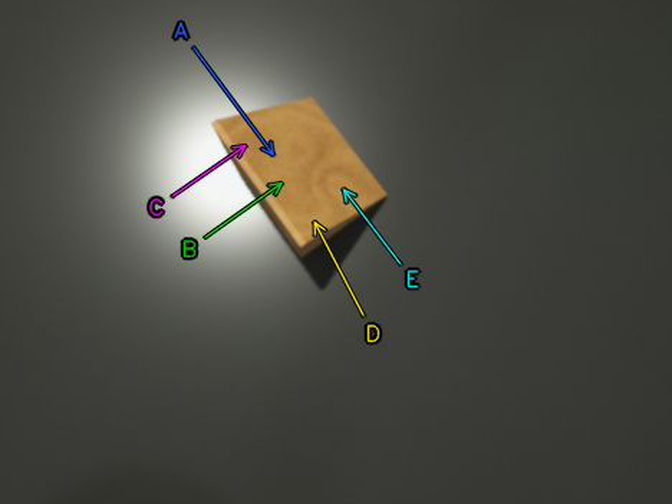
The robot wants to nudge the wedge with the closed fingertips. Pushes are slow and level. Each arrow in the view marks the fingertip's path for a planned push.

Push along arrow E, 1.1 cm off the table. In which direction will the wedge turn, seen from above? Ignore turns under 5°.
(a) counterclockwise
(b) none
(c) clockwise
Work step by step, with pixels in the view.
The push goes from (400, 263) to (344, 189).
In the view, it goes mostly up.
The center of mass is at (293, 176).
The push's line passes right of the center of mass.
Pushing up, right of the center of mass, turns it counterclockwise.
Answer: a
